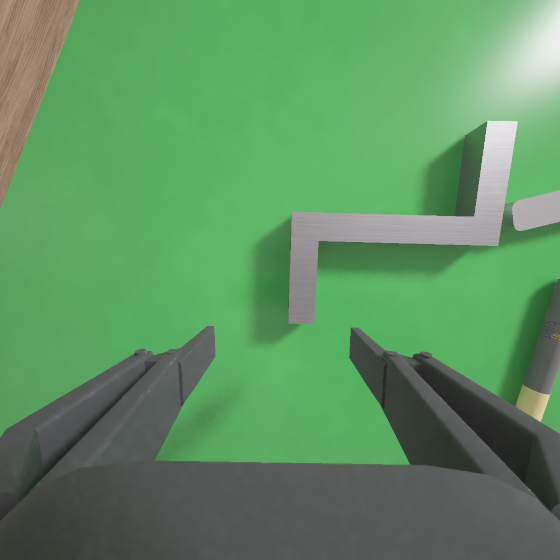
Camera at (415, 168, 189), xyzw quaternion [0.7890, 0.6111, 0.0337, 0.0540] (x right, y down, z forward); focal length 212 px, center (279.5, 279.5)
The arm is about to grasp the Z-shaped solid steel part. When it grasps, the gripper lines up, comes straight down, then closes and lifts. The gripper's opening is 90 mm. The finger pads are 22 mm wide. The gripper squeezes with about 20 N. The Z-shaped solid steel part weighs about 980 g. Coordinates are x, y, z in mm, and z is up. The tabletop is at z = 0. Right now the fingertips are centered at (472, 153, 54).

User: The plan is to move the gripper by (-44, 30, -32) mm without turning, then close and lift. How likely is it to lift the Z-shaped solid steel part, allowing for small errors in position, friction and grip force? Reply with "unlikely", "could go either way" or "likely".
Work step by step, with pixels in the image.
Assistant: Open fingertips: (248, 264) and (362, 265)
Their height above the table: 22 mm
Way in: clear.
Between the pads: nothing. They close 3 mm short of it.
Answer: unlikely
